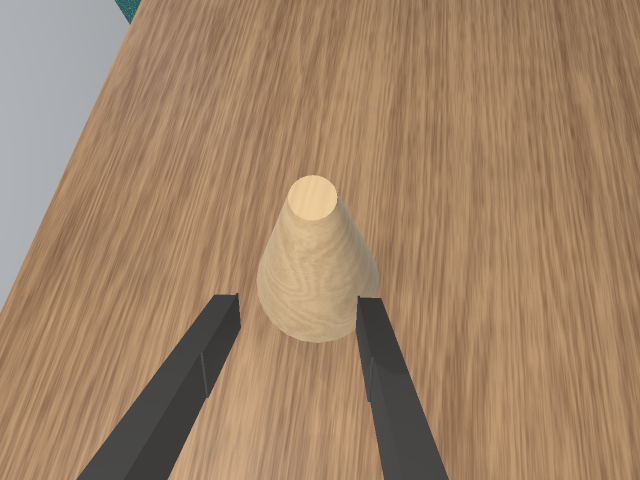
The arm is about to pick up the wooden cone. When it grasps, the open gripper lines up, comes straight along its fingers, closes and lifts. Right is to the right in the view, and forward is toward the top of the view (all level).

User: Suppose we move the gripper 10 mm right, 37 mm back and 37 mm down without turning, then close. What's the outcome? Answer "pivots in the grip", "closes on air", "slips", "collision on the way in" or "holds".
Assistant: closes on air

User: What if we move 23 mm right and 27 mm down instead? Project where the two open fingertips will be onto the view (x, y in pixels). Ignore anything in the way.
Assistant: [297, 313] and [394, 315]

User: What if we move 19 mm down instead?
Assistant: [250, 313] and [352, 315]

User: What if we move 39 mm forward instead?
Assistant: [246, 225] and [353, 227]

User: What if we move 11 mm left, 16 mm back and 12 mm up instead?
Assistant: [197, 351] and [331, 354]
